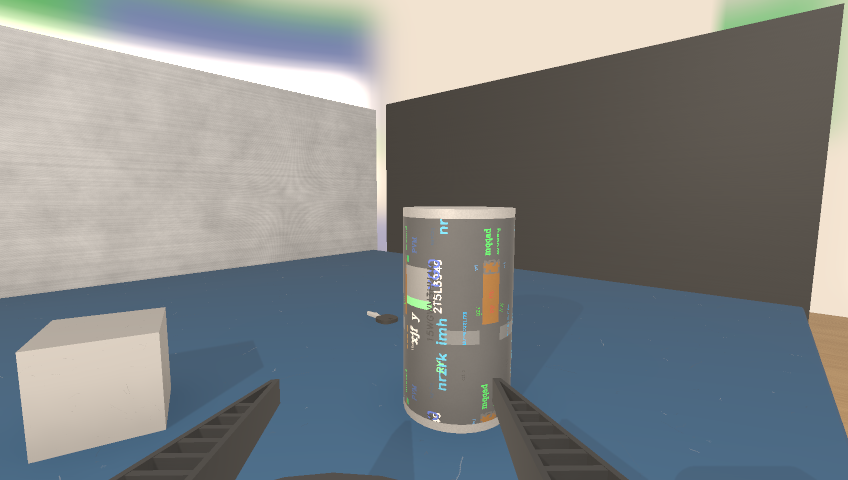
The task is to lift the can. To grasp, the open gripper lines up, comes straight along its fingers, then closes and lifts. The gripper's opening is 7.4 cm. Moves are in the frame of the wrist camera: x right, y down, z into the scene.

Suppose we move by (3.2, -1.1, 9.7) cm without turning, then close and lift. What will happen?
It's held firmly, and lifts cleanly.
